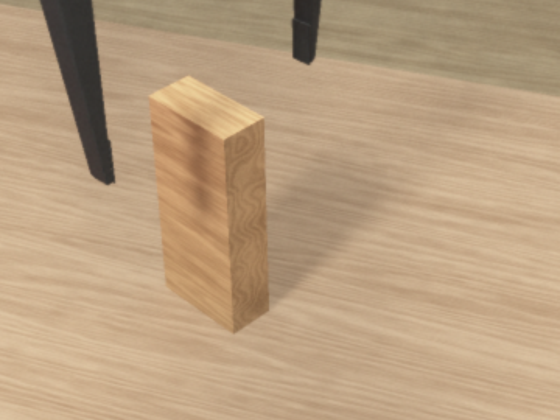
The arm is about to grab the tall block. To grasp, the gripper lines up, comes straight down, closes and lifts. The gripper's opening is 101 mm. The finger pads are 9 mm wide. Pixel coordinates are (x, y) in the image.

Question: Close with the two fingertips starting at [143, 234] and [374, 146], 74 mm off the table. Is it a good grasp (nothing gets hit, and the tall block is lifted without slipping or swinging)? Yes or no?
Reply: No
